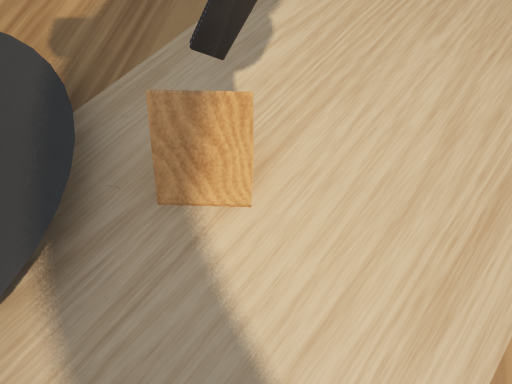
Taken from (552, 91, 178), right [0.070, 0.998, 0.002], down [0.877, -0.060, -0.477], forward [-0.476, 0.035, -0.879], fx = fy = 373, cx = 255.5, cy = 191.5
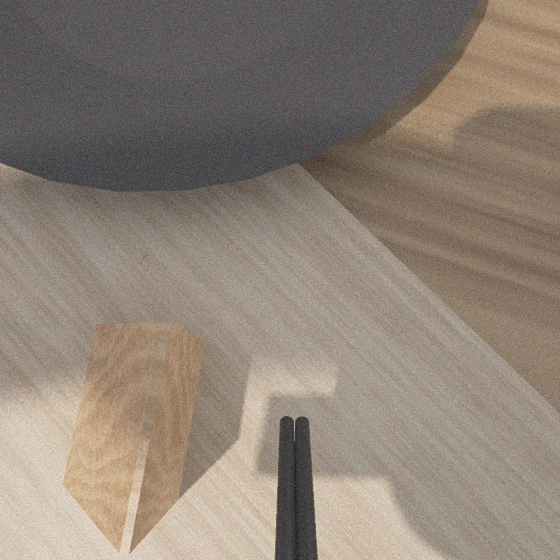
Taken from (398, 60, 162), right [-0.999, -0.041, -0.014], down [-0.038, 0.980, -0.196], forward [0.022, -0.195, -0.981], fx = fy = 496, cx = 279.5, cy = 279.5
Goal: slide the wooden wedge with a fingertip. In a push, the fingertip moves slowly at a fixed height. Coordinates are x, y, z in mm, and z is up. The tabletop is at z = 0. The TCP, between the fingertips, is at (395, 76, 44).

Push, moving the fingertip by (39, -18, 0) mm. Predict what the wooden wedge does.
It slides, and turns counterclockwise by about 15° (seen from above).
